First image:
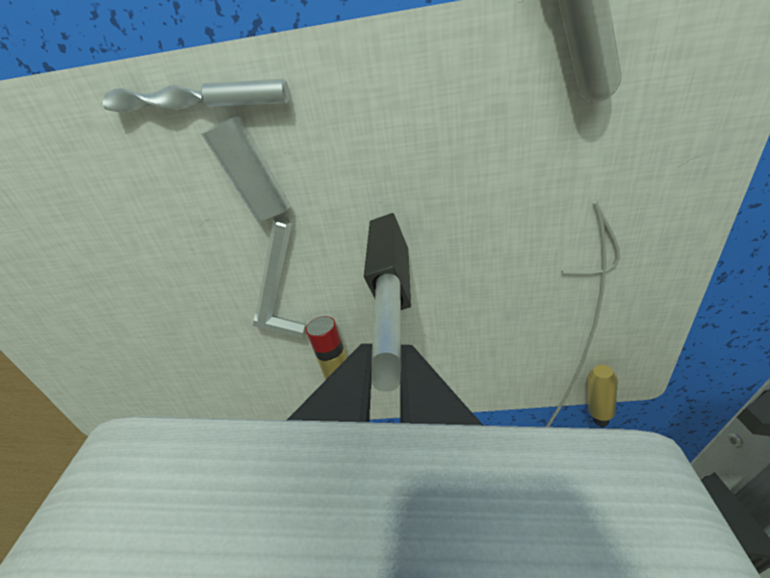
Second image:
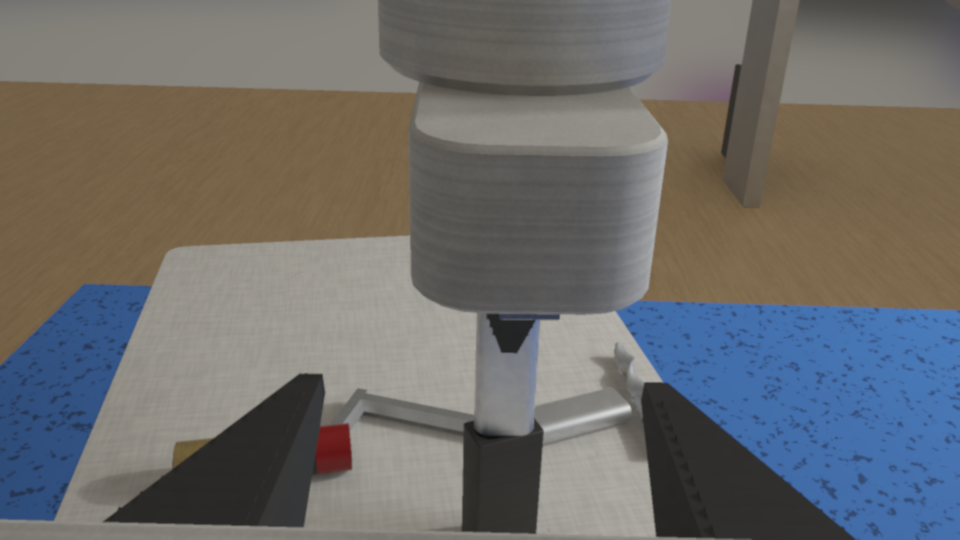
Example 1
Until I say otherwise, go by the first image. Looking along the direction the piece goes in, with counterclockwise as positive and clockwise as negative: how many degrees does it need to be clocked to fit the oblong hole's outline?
22°
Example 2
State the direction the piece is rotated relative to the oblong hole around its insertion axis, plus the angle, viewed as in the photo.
clockwise, 22°
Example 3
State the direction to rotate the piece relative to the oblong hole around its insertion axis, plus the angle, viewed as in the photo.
counterclockwise, 22°
